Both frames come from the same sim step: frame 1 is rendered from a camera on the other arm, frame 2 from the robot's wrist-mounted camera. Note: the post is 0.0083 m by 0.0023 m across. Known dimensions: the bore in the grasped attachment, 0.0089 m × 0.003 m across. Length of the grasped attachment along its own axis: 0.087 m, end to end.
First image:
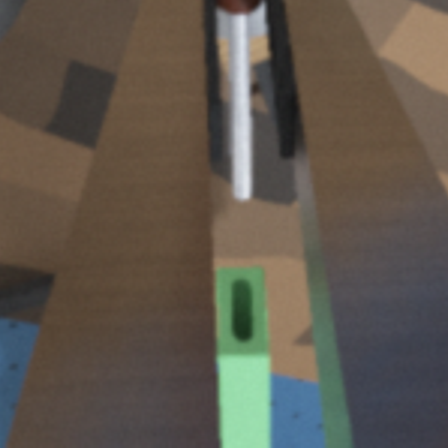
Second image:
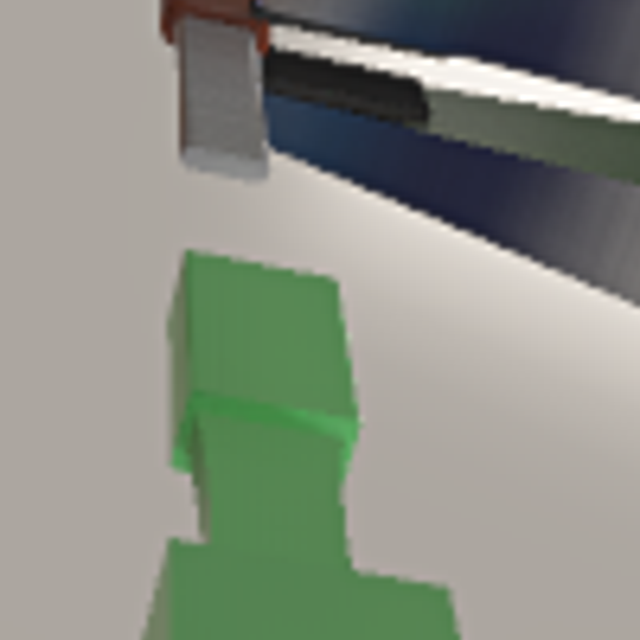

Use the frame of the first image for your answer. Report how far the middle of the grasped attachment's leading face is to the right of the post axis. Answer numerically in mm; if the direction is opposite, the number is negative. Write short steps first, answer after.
Leading end at (242, 309), post at (240, 171)
Gap along the axis ≈ 25.1 mm
Pushed straight on, it lands at (240, 180)
Its miss has a component of 0.5 px left
Scale that way ≈ 7.72 px/mm
Offset = 0.5 / 7.72 = 0.1 mm
=> -0.1
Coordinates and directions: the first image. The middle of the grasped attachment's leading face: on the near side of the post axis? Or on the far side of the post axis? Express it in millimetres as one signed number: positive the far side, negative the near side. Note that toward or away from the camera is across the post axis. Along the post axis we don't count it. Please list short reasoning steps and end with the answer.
The first image: leading end at (242, 309), post at (240, 171)
The second image: leading end at (252, 299), post at (225, 165)
Let g be the gap along the axis, d the offset away from the first image's camera, and s the offset to the right in the first image
s ≈ -0.1 mm
In the first image it looks 17.0 mm out along the axis: 0.63 g - 0.77 d = 17.0
In the second image it looks 1.4 mm across the axis (right is positive): -0.97 d - 0.26 s = 1.4
Solving: g = 25.3 mm, d = -1.4 mm
=> -1.4
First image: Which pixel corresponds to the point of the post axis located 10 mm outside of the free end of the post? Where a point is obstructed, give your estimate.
(241, 224)
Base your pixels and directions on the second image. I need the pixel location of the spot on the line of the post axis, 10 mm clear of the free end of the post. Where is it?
(229, 214)
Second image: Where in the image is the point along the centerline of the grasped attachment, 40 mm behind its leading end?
(277, 586)
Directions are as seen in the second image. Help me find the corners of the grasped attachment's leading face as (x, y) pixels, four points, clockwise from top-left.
(184, 247), (339, 277), (319, 349), (166, 320)
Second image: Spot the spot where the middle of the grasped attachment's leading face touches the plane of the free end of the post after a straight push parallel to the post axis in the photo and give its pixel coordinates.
(241, 167)
